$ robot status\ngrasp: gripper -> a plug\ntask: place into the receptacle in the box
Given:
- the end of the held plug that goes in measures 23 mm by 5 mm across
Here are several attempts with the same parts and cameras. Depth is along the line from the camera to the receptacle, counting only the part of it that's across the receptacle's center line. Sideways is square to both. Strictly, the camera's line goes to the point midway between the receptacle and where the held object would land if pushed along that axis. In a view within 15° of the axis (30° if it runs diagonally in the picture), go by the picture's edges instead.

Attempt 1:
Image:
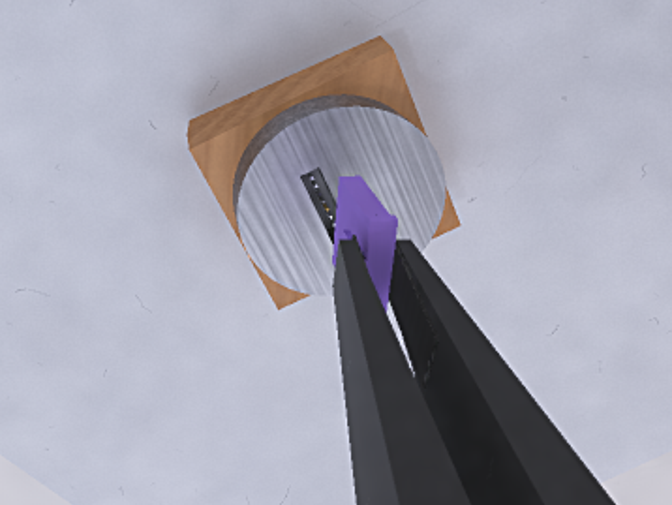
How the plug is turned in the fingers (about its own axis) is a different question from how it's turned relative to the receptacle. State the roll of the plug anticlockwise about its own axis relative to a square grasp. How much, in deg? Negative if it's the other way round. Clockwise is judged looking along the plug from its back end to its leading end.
0.3
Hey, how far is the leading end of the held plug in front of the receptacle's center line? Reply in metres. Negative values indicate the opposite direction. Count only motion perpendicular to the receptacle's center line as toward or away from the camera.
0.0007
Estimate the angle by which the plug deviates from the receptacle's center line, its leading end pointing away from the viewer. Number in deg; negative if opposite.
0.0
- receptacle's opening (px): (327, 208)

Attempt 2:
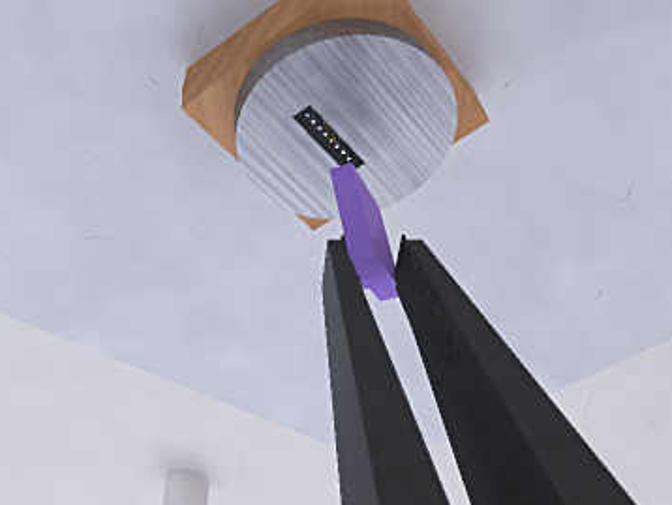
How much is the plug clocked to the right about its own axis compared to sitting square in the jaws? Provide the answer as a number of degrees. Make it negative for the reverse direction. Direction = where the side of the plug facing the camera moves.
-27.8
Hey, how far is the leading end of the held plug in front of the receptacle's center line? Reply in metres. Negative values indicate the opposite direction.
-0.0045
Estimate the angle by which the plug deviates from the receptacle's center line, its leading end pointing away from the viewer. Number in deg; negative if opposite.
-19.7
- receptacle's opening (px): (329, 140)

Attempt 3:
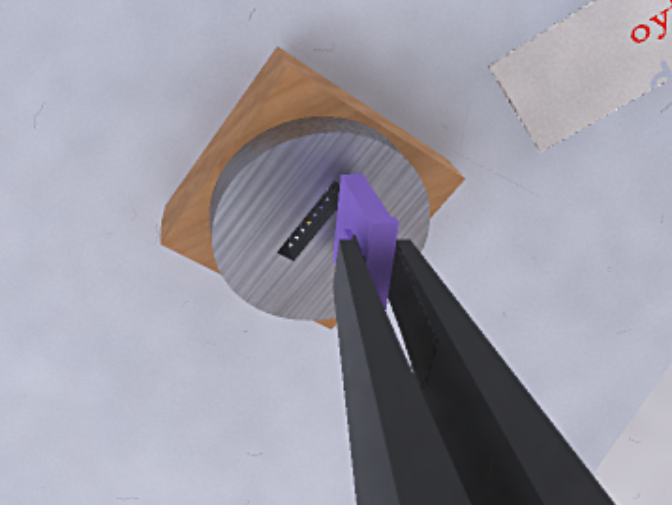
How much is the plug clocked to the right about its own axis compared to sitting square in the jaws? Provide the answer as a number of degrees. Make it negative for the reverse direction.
-0.2
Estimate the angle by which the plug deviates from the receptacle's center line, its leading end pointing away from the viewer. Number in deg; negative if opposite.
0.0
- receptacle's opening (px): (313, 222)

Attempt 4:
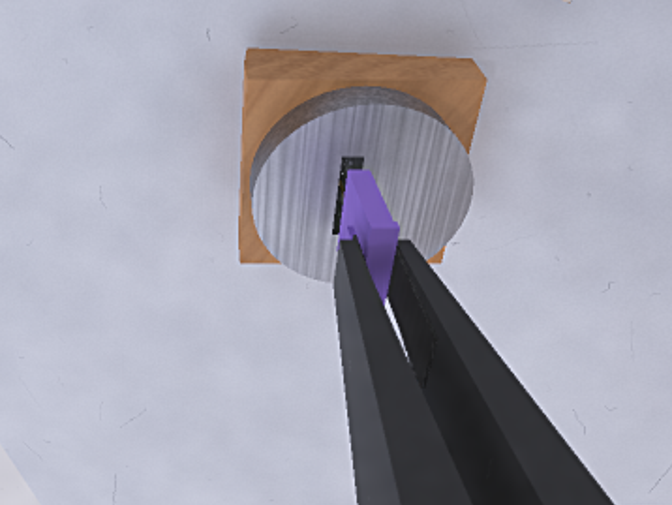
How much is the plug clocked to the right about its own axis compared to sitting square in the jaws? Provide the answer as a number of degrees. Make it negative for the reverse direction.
0.0
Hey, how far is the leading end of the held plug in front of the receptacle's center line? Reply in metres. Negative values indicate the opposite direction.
0.0000
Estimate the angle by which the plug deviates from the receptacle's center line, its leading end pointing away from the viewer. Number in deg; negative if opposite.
0.0
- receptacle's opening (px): (347, 197)

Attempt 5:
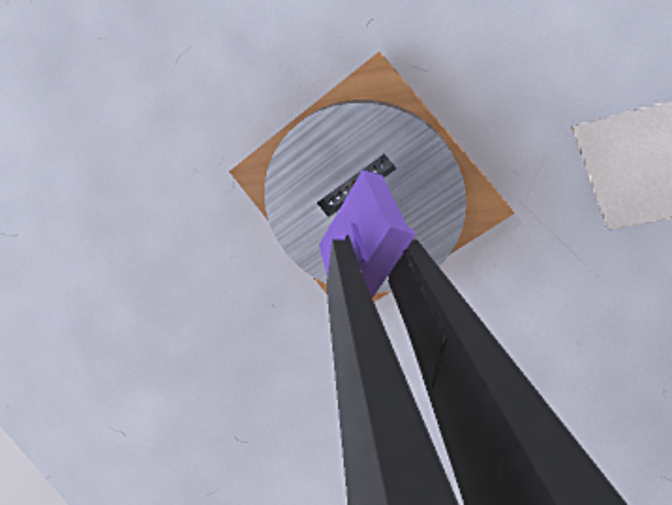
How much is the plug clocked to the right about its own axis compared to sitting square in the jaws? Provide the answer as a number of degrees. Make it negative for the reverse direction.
20.1
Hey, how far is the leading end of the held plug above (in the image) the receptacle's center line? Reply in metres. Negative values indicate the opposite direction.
0.0000
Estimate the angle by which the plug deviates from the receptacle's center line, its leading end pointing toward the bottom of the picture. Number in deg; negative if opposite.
-20.2
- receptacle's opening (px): (355, 186)
